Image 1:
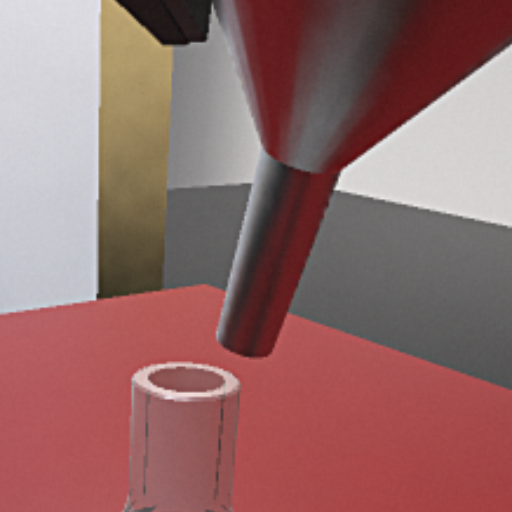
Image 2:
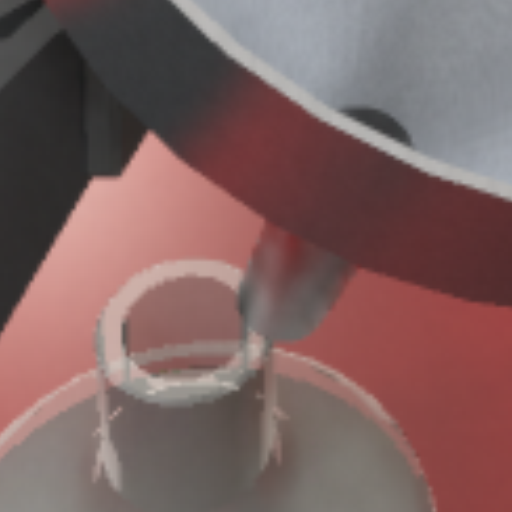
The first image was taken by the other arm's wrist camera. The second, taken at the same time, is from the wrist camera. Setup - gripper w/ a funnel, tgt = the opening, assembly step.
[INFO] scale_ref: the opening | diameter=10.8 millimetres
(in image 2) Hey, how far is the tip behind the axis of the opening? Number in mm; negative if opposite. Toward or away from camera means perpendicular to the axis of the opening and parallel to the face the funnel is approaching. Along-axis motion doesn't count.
-2.8

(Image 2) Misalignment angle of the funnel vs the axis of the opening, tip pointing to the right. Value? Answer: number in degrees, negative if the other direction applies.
-13

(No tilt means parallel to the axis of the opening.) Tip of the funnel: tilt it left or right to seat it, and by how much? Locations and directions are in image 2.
Right by 13°

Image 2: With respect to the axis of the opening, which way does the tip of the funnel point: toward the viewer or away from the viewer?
away

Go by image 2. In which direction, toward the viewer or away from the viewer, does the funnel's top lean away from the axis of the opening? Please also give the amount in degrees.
10 degrees toward
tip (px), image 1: (244, 342)
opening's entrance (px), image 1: (186, 379)
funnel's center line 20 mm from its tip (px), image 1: (289, 198)
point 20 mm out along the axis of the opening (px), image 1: (194, 233)
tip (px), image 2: (282, 299)
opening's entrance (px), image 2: (186, 326)
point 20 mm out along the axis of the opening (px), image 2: (183, 182)
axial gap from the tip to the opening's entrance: 7.1 mm
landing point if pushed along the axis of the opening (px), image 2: (281, 346)
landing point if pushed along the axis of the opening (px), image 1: (240, 392)

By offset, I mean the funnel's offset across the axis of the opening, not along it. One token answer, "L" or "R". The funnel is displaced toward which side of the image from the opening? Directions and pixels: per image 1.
R
